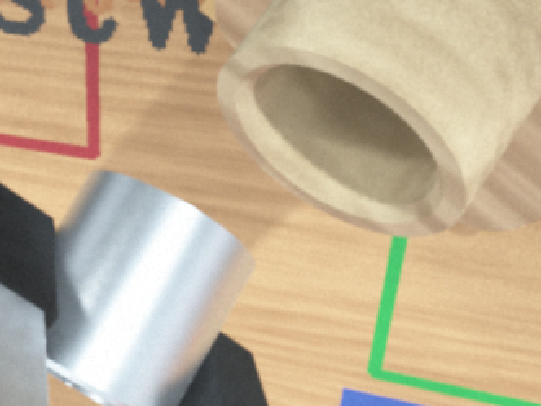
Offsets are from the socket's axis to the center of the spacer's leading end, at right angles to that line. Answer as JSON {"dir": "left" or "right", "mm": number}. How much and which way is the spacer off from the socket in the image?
{"dir": "left", "mm": 10.3}
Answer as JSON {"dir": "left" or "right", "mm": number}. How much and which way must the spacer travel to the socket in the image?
{"dir": "right", "mm": 10.3}
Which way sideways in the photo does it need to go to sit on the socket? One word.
right
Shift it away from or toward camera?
Toward
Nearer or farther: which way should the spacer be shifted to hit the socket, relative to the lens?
Nearer
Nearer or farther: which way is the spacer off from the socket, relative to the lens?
Farther
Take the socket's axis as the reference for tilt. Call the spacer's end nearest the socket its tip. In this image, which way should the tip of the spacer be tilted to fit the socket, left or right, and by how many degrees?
Right, 6 degrees
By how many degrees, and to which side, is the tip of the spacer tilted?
6° to the left
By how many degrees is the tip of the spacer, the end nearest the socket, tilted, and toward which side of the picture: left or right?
6° to the left
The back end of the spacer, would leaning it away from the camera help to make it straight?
No
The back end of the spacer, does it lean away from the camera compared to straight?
Yes
